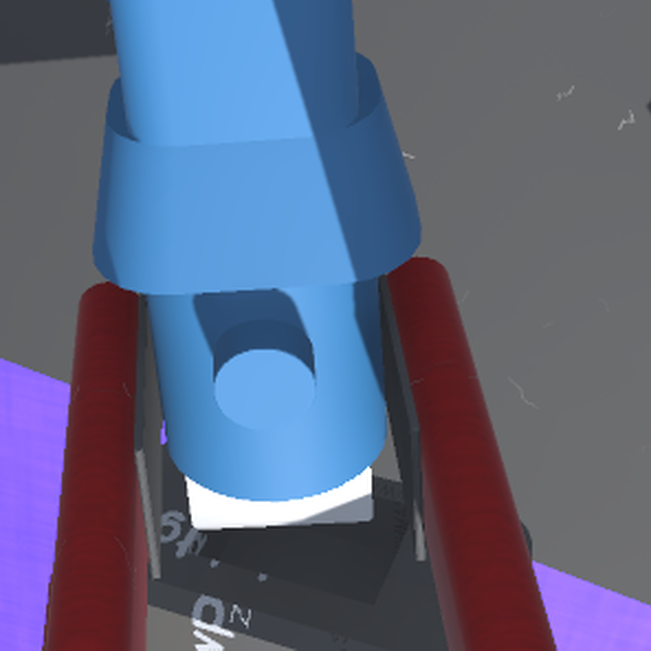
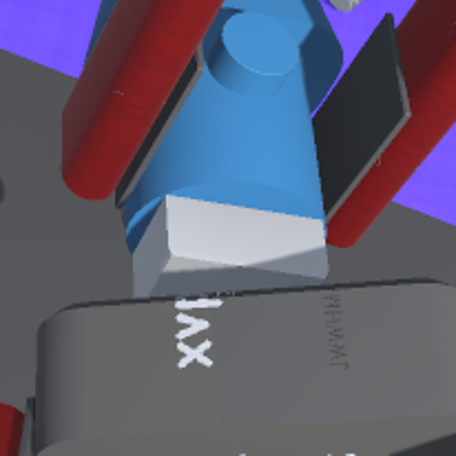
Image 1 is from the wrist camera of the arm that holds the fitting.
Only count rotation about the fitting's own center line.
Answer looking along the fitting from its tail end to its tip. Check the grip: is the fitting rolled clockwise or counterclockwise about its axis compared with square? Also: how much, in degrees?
2° clockwise
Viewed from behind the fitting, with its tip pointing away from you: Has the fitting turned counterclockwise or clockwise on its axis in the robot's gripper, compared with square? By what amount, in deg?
2° clockwise
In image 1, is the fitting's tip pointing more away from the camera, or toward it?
away
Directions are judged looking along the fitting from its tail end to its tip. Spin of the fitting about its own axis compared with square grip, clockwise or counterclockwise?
clockwise
